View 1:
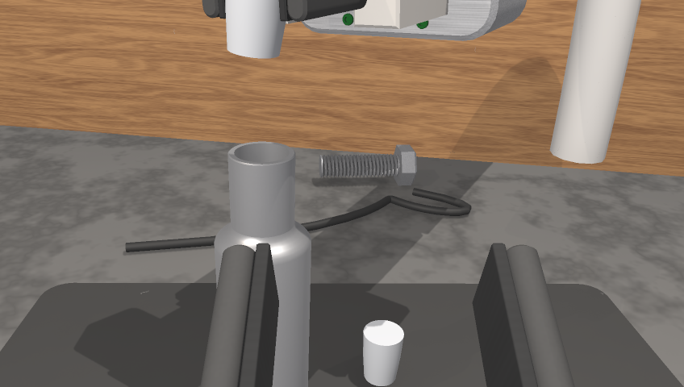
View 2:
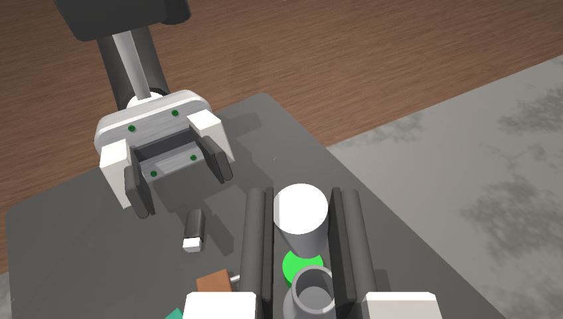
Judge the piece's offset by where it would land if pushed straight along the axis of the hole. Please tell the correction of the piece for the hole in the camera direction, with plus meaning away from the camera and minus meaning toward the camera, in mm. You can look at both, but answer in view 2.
-7.3 mm

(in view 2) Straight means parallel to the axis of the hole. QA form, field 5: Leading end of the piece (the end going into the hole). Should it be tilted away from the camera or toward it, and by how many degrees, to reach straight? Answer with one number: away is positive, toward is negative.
-2°

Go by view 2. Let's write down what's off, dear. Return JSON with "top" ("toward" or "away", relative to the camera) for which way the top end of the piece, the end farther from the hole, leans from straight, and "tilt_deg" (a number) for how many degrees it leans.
{"top": "toward", "tilt_deg": 2}

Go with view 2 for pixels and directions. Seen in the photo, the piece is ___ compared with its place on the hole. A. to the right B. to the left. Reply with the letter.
B

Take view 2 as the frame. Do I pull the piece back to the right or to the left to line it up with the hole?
right

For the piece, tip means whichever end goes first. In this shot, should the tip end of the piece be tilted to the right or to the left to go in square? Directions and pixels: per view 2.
It should be tilted to the left.

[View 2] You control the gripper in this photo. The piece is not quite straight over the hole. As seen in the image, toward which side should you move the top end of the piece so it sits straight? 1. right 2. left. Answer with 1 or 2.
1
